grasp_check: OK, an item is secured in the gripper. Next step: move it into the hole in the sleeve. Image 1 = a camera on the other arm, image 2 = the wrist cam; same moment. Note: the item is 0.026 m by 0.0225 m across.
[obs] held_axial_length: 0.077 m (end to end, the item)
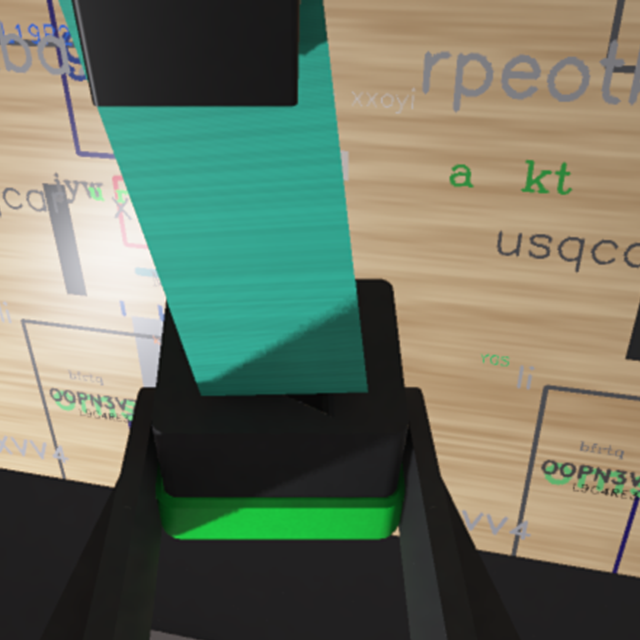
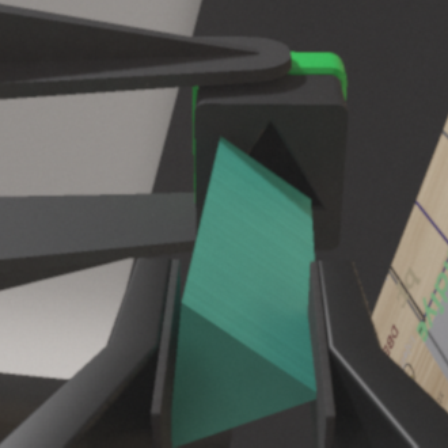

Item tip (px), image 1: (287,356)
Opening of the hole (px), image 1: (280,350)
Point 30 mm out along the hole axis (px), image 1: (280,199)
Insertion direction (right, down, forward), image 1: [0.00, 0.61, 0.79]
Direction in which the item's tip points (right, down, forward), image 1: [0.15, 0.57, 0.81]
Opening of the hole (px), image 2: (269,179)
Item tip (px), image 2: (247,192)
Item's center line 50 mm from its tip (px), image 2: (234,296)
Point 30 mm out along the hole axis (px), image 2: (272,252)
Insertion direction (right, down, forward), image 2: [0.01, -0.44, 0.90]
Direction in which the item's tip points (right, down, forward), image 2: [0.06, -0.30, 0.95]
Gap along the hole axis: 4.0 mm
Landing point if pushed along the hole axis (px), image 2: (247,183)
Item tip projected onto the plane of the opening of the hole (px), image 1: (287,373)
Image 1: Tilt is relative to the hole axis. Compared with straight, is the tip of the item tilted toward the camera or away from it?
The tip is tilted 3° away from the camera.
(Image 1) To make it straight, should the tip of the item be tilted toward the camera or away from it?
The tip should be tilted 3° toward the camera.
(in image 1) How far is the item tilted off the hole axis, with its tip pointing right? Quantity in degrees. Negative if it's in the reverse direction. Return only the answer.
+9
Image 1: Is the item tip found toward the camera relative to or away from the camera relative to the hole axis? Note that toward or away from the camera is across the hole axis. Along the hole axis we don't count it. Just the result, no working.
Toward
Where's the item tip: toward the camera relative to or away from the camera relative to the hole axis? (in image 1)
Toward
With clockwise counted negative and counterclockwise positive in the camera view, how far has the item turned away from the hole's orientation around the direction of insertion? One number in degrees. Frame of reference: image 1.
+25°
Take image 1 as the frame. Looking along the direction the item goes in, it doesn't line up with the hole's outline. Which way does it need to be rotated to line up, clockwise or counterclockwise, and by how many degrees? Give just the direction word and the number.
clockwise 25
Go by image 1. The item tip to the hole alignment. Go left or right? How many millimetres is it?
Left, 1.2 mm
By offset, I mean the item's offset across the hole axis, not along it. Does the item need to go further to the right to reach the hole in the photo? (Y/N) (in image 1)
N
